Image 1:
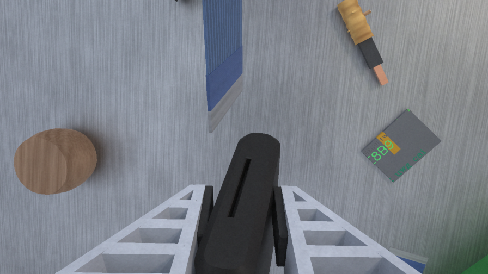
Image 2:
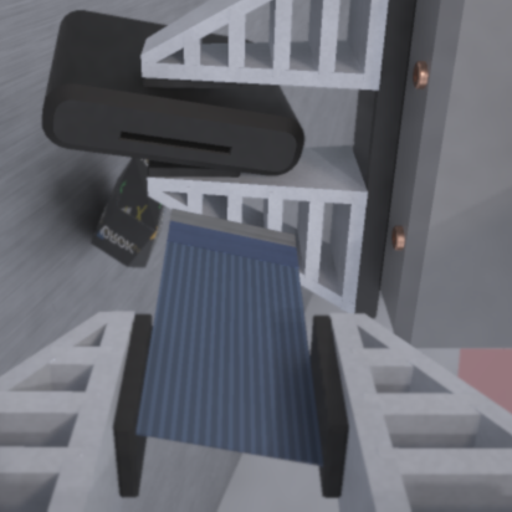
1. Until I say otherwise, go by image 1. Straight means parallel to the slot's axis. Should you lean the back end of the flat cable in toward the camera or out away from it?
toward

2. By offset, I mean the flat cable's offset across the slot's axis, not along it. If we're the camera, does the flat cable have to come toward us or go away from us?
away from us

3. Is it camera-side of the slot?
Yes.

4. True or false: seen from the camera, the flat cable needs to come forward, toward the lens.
False

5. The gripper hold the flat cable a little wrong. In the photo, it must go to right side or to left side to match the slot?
Right side

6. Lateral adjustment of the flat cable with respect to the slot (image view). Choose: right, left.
Right

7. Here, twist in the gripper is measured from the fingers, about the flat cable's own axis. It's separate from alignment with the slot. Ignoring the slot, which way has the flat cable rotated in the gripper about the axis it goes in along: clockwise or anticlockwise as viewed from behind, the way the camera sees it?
clockwise

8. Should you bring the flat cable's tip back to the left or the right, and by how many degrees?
The right, 2°
